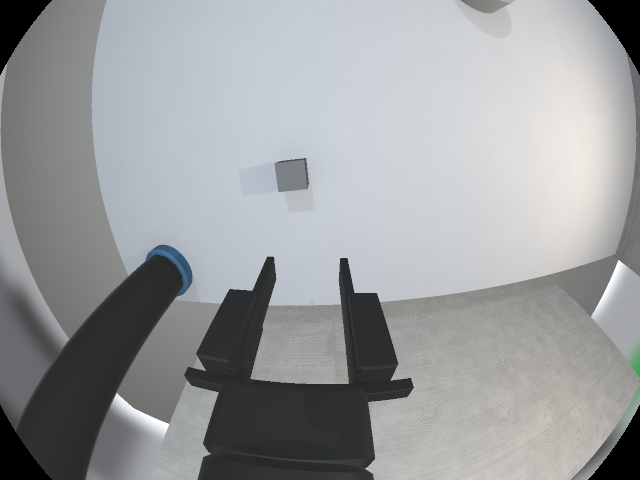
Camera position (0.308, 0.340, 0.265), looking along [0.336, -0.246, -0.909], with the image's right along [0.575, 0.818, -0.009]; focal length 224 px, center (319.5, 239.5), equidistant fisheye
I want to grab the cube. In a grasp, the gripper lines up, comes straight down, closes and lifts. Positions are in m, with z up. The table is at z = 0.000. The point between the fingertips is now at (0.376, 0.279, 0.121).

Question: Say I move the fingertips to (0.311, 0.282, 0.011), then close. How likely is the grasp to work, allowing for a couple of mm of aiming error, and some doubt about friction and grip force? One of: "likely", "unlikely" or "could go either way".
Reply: unlikely

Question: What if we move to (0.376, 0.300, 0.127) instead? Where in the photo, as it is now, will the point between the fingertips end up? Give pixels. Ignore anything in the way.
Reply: (330, 259)

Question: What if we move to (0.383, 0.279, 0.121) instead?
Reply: (312, 276)

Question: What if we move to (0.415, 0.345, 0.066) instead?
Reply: (387, 234)

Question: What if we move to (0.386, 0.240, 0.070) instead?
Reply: (285, 267)
